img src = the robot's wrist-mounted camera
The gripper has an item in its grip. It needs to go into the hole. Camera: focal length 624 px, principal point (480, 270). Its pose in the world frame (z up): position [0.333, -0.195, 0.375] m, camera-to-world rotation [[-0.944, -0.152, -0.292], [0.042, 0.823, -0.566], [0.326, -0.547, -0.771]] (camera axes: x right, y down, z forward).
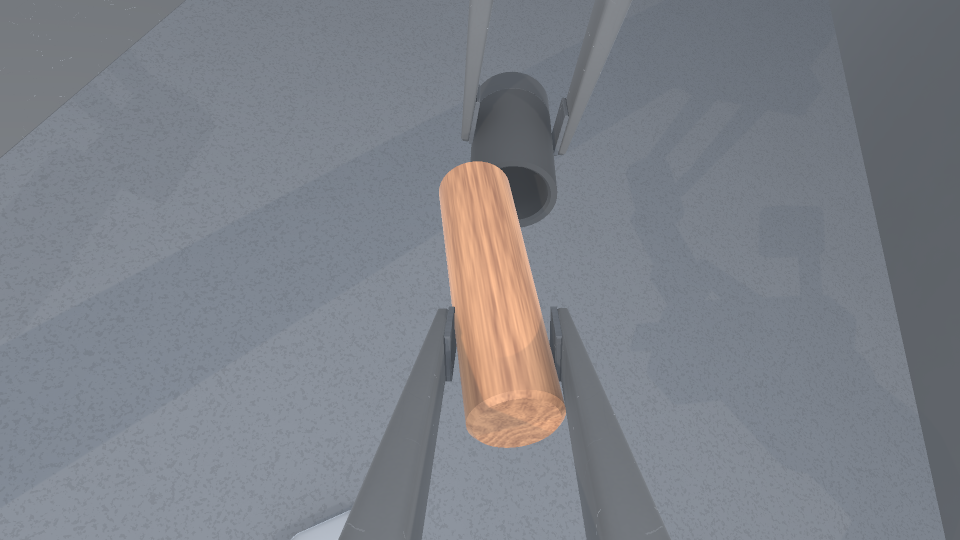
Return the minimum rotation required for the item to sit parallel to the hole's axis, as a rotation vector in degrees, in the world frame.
[-5, 1, -7]
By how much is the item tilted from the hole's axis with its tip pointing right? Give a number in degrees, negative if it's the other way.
-8
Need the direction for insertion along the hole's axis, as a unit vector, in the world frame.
[-0.10, -0.99, -0.11]
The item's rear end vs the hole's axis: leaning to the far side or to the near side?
near side
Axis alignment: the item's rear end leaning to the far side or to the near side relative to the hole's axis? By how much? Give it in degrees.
3° to the near side
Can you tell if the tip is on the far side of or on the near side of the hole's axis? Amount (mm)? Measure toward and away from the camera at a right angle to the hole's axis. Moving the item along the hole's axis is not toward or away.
6.2 mm to the near side
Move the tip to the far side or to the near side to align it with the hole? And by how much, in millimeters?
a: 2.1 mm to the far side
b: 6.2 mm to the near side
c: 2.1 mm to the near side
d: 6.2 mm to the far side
d
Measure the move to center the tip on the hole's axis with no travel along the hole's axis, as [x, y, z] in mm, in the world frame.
[-14.7, 1.7, -1.2]
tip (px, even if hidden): (474, 188)
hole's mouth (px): (513, 196)
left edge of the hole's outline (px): (478, 196)
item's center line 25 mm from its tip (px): (482, 237)
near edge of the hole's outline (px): (514, 168)
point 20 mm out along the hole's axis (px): (513, 236)
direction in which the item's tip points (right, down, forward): [-0.12, -0.70, 0.71]
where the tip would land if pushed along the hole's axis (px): (474, 182)
